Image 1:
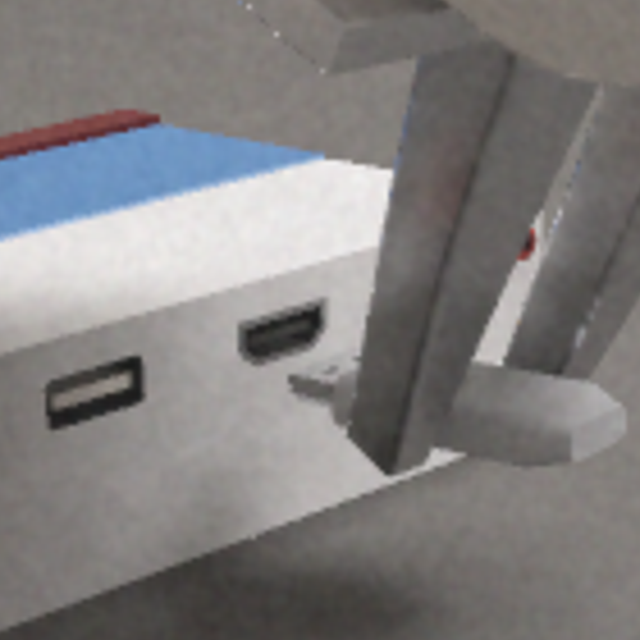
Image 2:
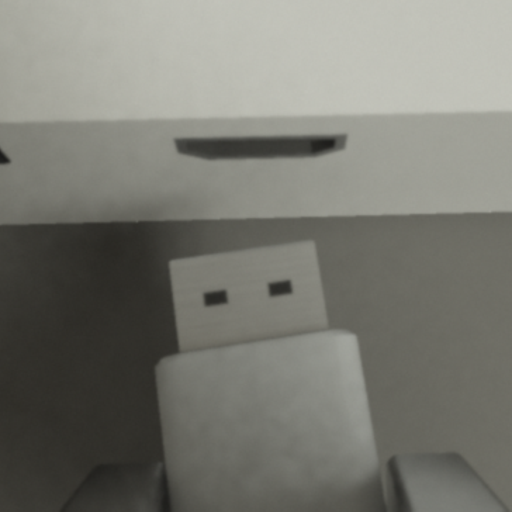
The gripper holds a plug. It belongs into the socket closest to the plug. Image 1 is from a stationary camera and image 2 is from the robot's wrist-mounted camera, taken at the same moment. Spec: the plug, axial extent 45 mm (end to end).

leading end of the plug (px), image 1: [321, 375]
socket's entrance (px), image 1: [283, 334]
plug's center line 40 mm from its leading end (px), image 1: [566, 426]
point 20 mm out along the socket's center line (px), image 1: [384, 361]
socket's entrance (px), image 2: [261, 147]
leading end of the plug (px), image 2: [242, 254]
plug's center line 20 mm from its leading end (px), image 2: [272, 465]
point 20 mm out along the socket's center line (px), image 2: [265, 354]
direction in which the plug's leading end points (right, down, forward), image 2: [-0.16, -0.94, 0.29]
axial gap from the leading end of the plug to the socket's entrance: 9.8 mm
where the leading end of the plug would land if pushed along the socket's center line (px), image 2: [241, 159]
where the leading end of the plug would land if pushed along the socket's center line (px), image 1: [273, 362]
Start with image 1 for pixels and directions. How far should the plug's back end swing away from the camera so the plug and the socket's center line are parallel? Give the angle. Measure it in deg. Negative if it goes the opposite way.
-6.5
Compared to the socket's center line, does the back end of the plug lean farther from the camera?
yes
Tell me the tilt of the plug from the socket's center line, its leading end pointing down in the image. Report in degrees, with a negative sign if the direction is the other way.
2.9
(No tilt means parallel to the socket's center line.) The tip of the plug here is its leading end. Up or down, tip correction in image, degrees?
Up 2.9°
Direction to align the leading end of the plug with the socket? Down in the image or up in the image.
up
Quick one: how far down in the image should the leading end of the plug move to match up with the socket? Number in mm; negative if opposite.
-4.1
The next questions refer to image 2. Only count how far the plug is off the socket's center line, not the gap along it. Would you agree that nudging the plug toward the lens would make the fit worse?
No
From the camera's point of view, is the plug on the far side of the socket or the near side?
The far side
